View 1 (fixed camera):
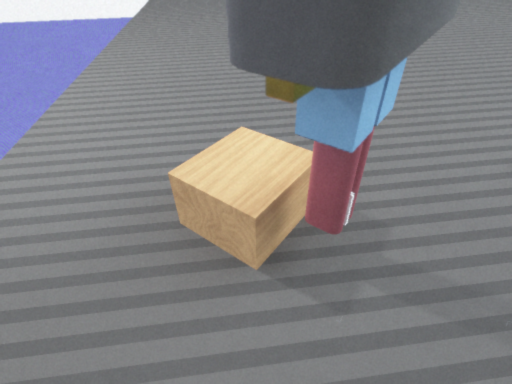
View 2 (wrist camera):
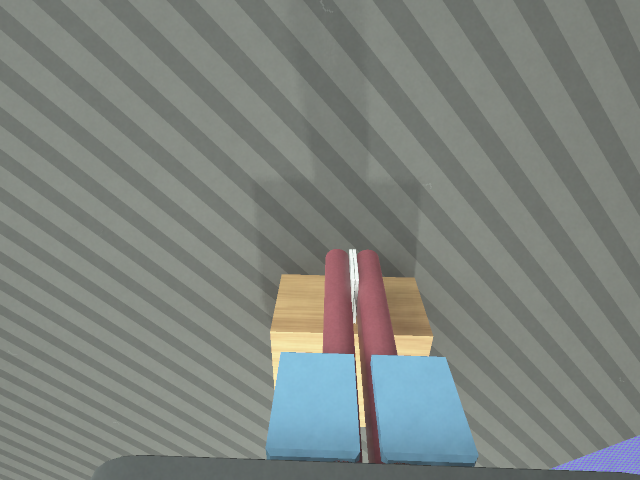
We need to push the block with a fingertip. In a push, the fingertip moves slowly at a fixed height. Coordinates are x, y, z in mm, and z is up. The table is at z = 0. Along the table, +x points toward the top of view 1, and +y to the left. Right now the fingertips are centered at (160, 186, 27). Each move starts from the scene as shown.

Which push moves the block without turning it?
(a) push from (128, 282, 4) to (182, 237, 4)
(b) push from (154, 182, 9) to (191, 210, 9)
(a)

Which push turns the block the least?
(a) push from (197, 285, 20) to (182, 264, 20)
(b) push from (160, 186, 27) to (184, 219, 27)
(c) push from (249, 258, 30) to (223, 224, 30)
(b)

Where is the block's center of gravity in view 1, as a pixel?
(248, 190)

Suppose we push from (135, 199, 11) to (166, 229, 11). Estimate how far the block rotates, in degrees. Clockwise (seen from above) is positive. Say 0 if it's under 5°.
15

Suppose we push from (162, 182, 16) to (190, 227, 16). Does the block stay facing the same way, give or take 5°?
Yes.

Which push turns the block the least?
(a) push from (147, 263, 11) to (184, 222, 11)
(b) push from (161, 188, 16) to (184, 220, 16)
(b)
